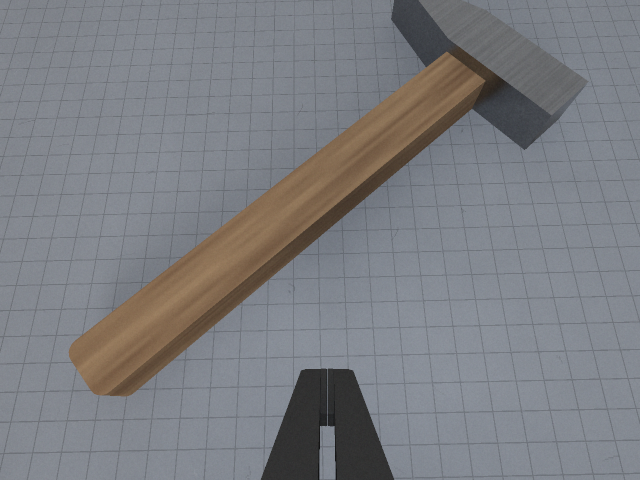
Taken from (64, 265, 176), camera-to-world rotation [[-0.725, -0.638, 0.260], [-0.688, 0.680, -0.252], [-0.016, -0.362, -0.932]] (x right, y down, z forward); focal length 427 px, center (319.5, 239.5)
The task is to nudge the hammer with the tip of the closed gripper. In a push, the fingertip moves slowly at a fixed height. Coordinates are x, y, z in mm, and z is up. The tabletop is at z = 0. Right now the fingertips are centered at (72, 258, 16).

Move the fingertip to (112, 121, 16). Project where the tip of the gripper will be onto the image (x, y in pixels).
(465, 86)

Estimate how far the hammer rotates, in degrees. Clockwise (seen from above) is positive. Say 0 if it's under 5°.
17
